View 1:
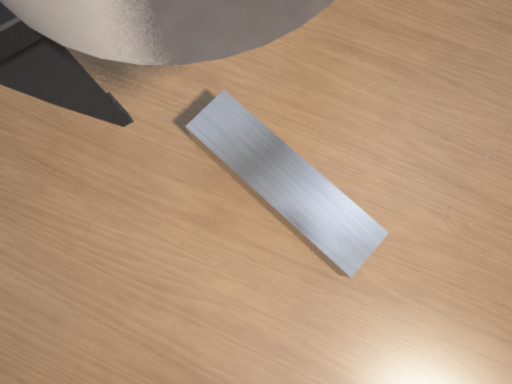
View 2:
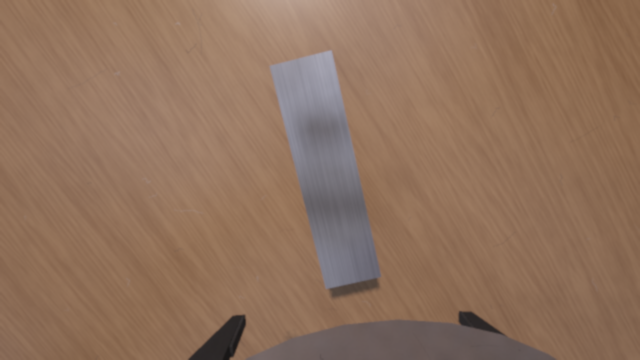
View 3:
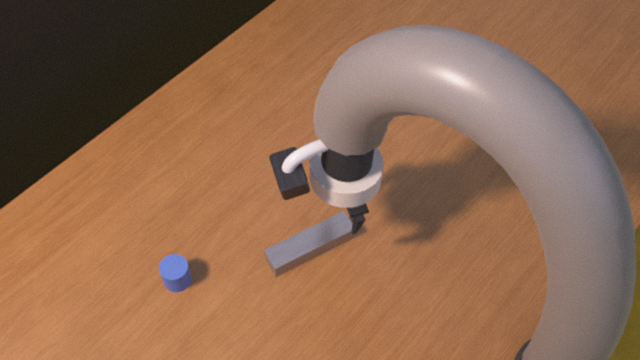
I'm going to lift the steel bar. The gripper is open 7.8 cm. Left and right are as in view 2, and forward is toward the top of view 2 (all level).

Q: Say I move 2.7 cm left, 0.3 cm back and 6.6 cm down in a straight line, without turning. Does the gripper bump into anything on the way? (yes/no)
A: yes
